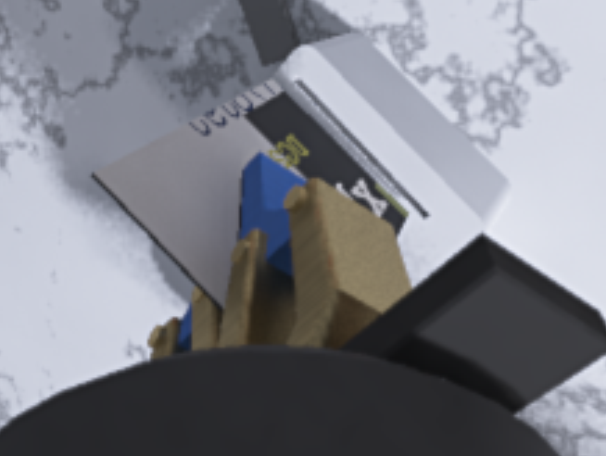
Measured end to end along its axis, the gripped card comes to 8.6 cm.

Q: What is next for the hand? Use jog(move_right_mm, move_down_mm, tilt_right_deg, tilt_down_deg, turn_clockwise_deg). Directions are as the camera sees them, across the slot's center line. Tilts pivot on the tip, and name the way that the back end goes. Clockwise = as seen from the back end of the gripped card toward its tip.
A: jog(2.8, 1.5, -7, -1, -1)

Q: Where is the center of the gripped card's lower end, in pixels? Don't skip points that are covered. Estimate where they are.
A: x=339, y=145

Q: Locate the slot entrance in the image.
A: x=358, y=145

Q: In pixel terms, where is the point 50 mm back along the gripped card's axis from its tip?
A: x=275, y=210

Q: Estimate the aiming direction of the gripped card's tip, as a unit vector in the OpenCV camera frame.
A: [0.37, -0.24, 0.90]

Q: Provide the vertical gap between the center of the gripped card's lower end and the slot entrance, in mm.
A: 7.6 mm

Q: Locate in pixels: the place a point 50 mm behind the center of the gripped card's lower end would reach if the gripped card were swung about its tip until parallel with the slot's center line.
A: x=249, y=201

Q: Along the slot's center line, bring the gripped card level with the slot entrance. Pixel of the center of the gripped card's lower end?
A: x=349, y=139
